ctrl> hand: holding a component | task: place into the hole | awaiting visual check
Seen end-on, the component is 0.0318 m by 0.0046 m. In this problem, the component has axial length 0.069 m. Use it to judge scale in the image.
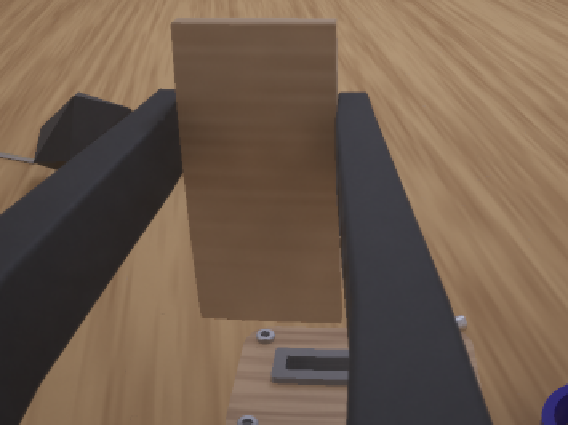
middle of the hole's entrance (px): [352, 364]
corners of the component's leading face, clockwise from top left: [205, 306], [342, 311], [341, 323], [201, 318]
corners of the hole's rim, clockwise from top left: [287, 355], [418, 357], [419, 370], [285, 369]
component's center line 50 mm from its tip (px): [257, 113]
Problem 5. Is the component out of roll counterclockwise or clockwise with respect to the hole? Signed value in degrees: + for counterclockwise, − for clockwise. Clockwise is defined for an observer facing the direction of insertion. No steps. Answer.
0
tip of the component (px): [271, 315]
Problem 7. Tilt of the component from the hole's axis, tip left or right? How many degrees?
0°
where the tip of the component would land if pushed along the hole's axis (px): [277, 379]
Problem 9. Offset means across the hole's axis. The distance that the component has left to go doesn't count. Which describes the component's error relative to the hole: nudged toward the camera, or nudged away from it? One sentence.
It's nudged toward the camera.
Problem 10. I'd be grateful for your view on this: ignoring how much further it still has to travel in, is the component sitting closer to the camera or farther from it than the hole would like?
closer
